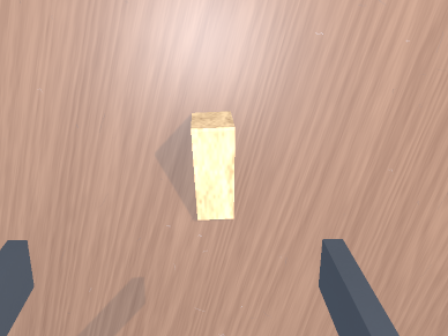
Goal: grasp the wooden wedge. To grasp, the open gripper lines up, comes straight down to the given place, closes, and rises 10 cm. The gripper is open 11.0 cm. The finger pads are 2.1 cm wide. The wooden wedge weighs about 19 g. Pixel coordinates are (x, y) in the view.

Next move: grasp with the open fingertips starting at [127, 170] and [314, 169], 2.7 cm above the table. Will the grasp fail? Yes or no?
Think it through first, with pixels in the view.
Way in: clear.
Between the pads: nothing. They close 0.2 cm short of it.
Answer: Yes
